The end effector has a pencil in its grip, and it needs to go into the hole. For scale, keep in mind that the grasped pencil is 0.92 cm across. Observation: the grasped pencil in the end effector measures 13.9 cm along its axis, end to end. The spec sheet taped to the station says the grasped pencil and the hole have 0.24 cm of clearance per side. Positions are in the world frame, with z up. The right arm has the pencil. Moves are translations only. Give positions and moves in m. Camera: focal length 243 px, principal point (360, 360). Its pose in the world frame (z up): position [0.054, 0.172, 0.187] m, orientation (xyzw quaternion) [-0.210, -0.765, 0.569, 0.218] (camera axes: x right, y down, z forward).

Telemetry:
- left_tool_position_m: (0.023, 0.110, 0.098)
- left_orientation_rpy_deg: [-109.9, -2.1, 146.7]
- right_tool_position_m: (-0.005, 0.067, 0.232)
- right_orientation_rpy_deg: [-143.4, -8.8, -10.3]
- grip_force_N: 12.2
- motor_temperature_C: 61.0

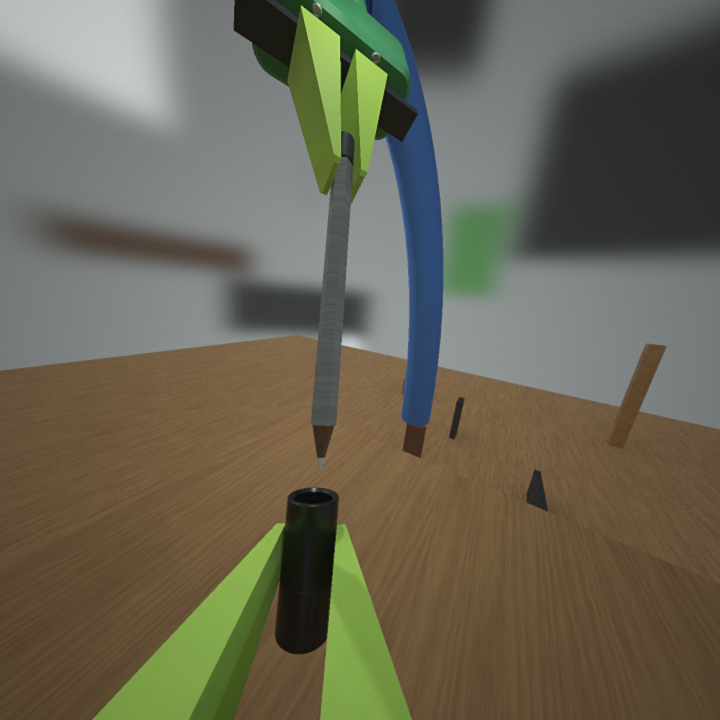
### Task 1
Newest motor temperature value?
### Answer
61.0 C
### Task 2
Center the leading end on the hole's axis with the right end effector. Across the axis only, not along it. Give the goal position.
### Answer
(-0.007, 0.060, 0.228)
